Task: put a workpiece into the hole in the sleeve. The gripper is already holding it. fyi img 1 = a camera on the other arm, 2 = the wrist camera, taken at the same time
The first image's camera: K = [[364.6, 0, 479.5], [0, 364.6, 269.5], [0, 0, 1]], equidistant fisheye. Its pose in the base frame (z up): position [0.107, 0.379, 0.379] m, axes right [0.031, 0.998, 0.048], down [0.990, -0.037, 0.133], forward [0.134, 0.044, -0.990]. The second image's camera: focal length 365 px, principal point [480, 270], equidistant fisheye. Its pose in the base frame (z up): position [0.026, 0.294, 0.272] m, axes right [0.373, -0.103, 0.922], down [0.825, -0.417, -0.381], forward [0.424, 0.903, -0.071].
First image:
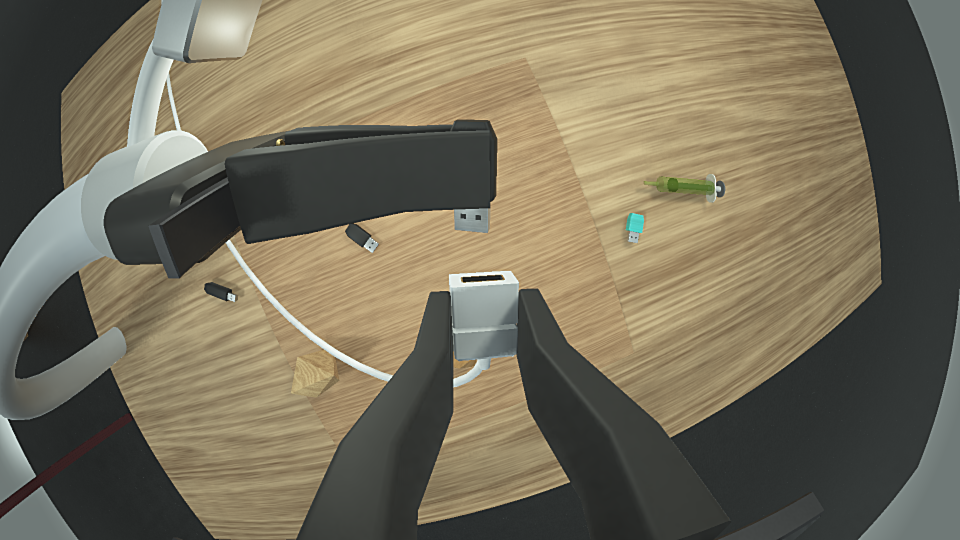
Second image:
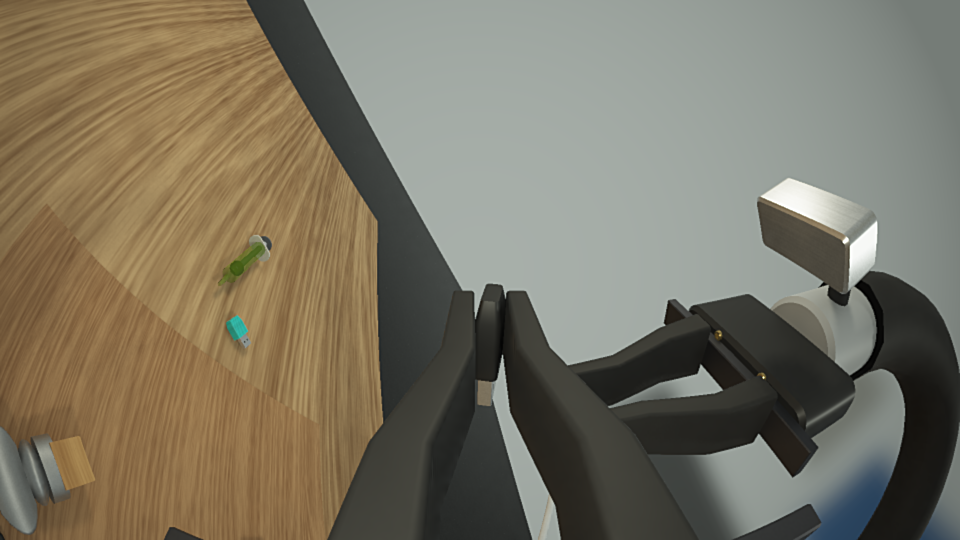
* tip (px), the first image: [472, 229]
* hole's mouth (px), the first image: [482, 278]
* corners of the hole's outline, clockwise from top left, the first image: [461, 277], [500, 275], [503, 279], [463, 282]
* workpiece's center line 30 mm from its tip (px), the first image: [472, 145]
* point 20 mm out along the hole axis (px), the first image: [481, 212]
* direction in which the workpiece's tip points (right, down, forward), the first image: [0.00, 0.85, 0.52]
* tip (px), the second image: [486, 393]
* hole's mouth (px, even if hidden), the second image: [552, 395]
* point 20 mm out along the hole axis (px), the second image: [546, 353]
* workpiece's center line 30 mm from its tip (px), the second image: [491, 317]
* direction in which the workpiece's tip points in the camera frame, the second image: [-0.03, 0.91, 0.40]
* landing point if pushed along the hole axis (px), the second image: [493, 414]
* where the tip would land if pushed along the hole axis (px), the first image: [473, 259]
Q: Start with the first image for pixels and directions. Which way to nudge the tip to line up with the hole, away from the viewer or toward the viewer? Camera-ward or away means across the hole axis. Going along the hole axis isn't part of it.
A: toward
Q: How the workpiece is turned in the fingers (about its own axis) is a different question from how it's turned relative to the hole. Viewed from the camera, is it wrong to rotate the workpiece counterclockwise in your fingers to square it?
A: No
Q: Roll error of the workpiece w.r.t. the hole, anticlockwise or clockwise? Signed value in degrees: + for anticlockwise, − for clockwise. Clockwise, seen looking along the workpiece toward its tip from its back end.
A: -20.0
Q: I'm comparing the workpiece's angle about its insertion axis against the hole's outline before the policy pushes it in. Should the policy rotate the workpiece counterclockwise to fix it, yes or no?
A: Yes.
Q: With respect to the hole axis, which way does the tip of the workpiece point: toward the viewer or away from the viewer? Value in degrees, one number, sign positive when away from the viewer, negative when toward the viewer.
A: 14.3
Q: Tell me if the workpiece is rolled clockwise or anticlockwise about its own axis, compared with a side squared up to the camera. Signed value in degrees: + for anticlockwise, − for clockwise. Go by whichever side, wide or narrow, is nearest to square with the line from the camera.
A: -13.6
